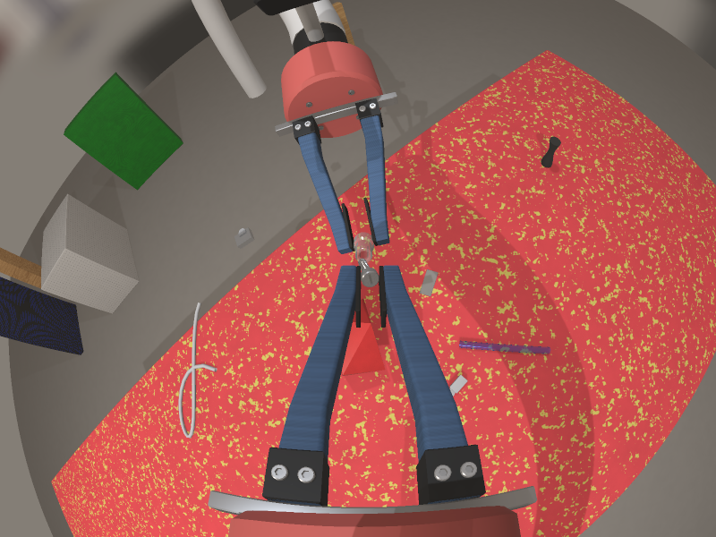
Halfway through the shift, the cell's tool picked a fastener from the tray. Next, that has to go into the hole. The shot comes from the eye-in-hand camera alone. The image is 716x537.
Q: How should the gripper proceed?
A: Tilt the fastener's back end 11.6° left and 2.7° away from the camera, pivoting on its tip. Move the fastener 1.1 mm right and 1.7 mm away from the camera. Then guide it straight in.
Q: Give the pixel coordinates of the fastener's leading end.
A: [362, 262]
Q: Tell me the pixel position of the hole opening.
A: [363, 256]
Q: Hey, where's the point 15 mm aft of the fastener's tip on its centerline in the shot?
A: [367, 273]
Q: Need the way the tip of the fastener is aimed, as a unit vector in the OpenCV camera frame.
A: [-0.19, -0.42, 0.89]
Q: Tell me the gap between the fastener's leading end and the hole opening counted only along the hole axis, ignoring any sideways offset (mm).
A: 11.3
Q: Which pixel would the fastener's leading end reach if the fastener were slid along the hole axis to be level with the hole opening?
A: [362, 253]
